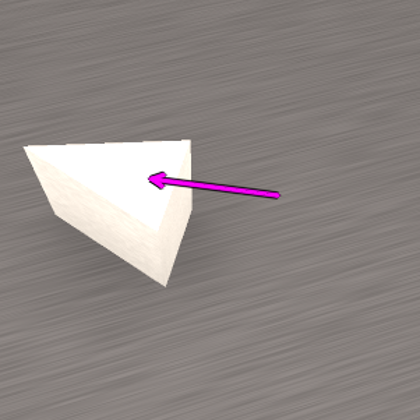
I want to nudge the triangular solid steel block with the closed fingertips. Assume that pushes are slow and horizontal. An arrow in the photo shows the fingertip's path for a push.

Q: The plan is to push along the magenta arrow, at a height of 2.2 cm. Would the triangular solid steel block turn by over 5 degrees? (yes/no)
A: yes
